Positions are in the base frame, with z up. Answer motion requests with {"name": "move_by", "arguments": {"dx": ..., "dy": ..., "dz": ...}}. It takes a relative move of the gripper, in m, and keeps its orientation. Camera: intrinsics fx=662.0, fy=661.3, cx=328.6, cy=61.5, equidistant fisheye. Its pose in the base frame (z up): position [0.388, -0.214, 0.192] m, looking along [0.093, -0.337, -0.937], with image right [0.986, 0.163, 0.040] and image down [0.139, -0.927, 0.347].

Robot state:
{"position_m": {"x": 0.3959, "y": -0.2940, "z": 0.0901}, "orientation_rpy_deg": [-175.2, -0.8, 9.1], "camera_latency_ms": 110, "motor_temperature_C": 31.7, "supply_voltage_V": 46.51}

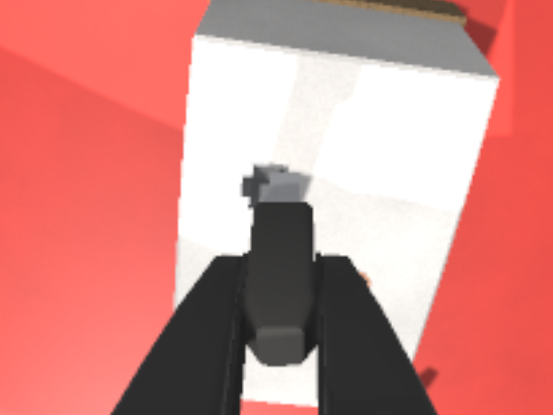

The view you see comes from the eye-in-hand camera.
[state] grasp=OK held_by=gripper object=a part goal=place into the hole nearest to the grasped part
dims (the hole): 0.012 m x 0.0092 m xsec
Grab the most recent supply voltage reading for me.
46.51 V
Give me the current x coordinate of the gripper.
0.3959
